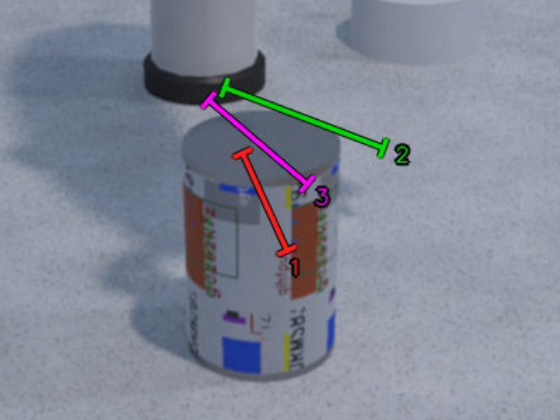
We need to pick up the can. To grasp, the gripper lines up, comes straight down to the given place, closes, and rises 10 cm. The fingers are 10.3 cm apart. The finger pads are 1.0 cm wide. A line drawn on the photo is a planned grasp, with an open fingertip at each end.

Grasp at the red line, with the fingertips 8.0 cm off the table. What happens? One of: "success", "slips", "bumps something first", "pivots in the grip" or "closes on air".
success
